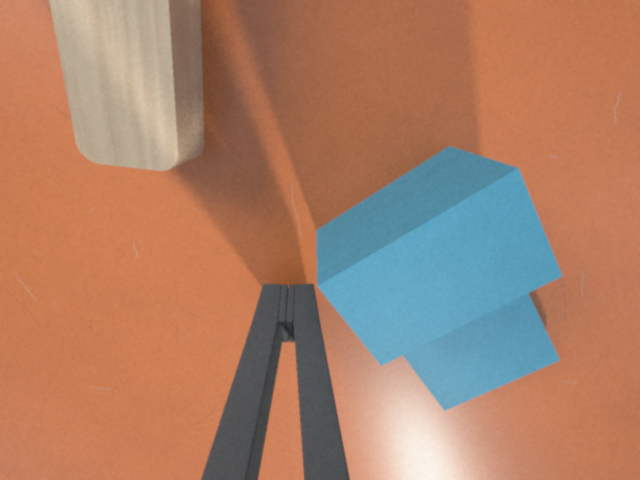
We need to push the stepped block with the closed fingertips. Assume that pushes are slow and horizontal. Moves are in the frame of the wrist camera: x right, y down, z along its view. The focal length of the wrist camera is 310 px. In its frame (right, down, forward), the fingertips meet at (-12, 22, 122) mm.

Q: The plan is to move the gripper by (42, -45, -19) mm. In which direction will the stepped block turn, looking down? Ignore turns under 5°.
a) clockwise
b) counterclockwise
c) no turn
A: a

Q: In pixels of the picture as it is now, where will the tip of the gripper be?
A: (409, 172)
